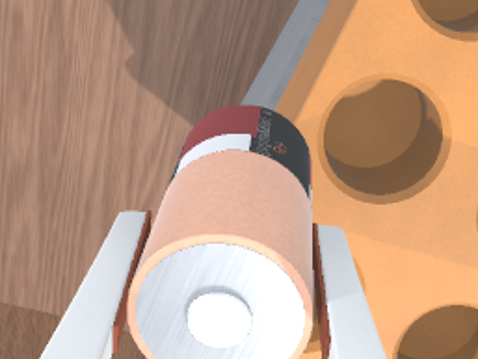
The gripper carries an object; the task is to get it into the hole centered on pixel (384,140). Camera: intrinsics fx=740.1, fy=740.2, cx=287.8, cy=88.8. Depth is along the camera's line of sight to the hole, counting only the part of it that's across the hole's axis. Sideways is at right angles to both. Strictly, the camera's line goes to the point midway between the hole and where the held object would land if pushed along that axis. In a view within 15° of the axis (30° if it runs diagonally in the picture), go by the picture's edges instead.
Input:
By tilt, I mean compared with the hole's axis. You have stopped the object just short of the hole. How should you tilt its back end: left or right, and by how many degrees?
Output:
Right, 8°
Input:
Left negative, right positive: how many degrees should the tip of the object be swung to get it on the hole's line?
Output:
-8°
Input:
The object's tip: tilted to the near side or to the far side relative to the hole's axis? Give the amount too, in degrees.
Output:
4° to the near side
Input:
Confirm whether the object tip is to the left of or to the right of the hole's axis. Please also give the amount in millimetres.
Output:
36.3 mm left
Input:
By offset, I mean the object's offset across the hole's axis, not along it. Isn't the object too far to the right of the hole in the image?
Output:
No
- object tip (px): (246, 164)
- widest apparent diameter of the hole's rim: 122 px
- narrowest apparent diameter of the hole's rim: 114 px
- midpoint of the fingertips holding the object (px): (231, 227)
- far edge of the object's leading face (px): (269, 218)
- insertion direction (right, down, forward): [-0.08, -0.23, 0.97]
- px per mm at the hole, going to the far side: 3.5
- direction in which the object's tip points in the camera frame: [0.02, -0.34, 0.94]
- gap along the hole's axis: 13.2 mm
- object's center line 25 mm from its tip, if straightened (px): (248, 201)
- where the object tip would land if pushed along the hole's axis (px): (245, 148)
